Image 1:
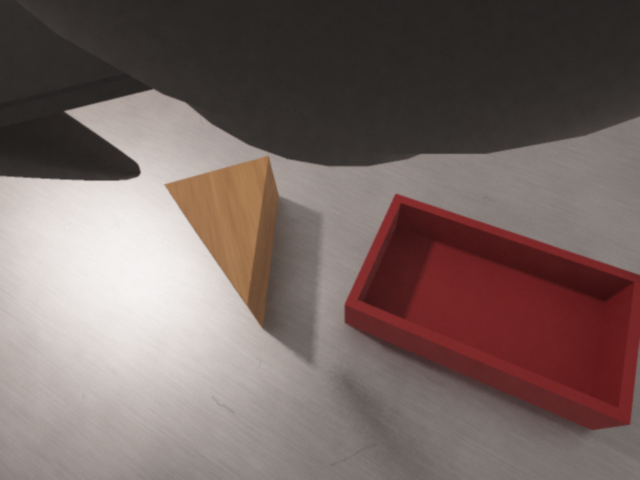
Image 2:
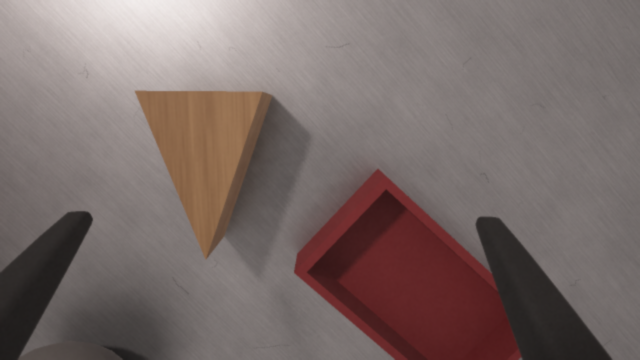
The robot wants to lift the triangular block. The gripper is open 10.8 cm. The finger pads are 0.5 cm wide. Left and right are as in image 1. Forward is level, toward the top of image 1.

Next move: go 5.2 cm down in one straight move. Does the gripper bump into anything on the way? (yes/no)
no
